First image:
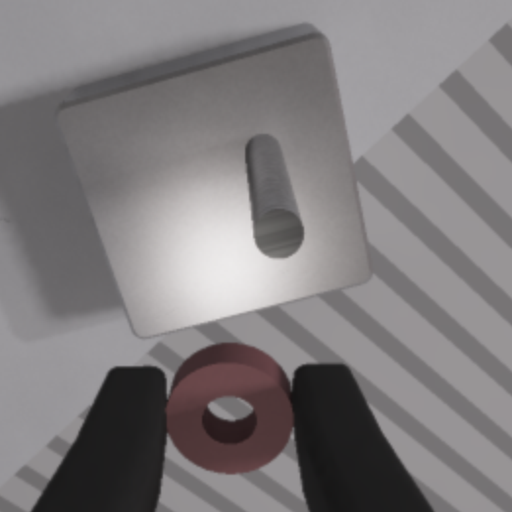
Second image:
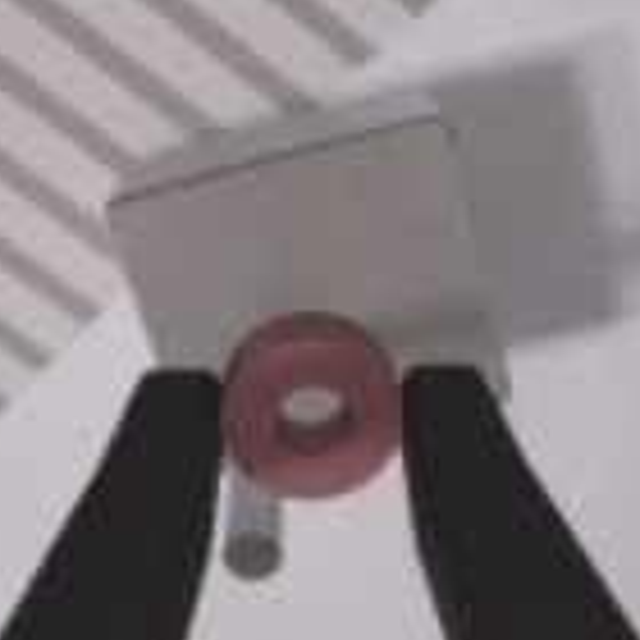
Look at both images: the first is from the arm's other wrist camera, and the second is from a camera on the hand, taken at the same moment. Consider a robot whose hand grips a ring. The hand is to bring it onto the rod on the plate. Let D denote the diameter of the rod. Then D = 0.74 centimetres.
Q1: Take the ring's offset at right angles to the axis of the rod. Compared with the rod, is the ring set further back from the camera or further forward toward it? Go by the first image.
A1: Further back
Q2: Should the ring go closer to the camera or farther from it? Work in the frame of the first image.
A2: Closer
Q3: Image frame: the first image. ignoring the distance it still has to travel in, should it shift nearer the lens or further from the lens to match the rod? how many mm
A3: nearer the lens, 23.9 mm
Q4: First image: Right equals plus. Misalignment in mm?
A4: -9.1 mm
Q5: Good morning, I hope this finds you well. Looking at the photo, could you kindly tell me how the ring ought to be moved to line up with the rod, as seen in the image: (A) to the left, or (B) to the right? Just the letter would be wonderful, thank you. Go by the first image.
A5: B
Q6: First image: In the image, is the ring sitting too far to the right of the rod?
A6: No
